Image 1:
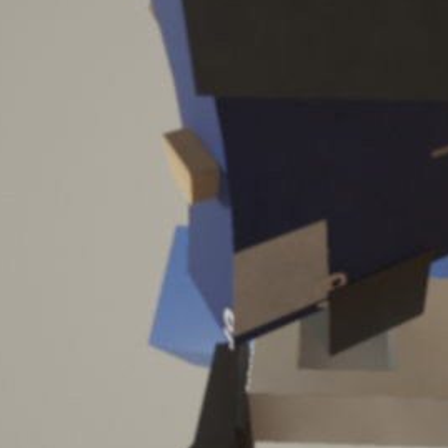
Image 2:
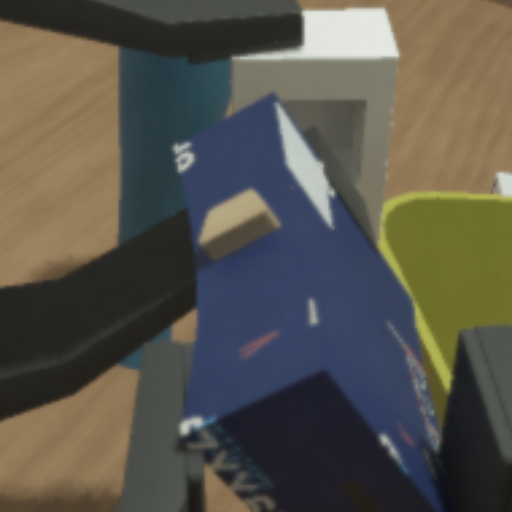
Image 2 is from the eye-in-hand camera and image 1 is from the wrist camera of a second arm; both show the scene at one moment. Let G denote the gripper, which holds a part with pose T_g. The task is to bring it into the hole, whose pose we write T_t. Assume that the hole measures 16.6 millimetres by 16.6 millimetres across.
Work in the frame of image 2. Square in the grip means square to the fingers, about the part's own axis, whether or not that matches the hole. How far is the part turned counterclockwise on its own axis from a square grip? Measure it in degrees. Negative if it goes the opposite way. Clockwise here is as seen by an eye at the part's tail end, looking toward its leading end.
+31
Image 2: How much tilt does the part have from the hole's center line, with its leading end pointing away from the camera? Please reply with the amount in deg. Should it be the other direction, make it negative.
+1
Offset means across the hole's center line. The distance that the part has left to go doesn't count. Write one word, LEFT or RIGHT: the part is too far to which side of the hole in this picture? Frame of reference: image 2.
LEFT
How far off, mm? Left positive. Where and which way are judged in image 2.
3.8 mm
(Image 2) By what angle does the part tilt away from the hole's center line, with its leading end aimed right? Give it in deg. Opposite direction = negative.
-2
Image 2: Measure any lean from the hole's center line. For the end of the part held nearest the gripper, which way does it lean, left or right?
right
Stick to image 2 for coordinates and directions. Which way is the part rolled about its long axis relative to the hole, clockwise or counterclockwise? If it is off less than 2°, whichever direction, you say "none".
counterclockwise
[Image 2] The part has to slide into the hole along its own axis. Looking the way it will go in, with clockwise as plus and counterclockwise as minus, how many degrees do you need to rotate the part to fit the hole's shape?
+31°
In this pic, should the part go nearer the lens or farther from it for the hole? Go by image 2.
Farther
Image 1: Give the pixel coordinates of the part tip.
[348, 302]
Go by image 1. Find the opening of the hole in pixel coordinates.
[346, 330]
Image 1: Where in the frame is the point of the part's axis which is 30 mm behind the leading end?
[352, 137]
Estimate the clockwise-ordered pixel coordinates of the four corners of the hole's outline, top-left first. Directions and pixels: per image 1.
[300, 292], [392, 294], [398, 372], [296, 369]
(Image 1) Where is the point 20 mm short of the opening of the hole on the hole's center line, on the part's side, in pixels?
[352, 248]
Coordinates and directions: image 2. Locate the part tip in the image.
[293, 186]
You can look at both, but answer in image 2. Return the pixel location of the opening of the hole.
[312, 143]
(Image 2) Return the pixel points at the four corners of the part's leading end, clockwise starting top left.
[224, 174], [313, 126], [360, 198], [274, 241]
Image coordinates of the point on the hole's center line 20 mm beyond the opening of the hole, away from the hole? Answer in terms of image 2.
[322, 218]
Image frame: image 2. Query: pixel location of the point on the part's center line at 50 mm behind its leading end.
[339, 432]
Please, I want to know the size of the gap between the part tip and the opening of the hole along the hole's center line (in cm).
1.20 cm
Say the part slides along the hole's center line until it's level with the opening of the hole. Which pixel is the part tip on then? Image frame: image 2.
[288, 143]
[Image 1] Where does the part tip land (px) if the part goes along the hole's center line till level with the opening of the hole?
[345, 348]
